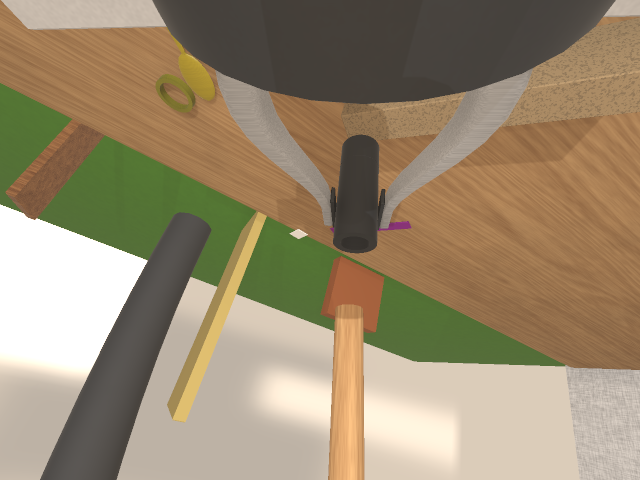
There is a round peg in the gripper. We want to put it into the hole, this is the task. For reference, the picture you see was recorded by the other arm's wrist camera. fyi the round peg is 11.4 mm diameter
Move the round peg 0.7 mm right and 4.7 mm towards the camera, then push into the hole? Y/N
No. Swing the round peg's back end 2 degrees left and 4 degrees away from the camera, pivoting on its tip. Then make that move, and push it straight in.
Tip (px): (349, 309)
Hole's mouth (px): (354, 243)
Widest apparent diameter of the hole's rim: 29 px
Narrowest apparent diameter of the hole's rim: 13 px
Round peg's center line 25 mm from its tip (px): (348, 374)
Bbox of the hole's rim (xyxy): [340, 236, 369, 250]
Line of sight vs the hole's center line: 62 degrees
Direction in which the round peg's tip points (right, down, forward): [0.06, -0.86, 0.51]
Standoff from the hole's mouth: 28.0 mm
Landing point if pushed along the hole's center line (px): (352, 248)
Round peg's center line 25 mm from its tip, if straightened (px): (345, 375)
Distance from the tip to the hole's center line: 4.7 mm
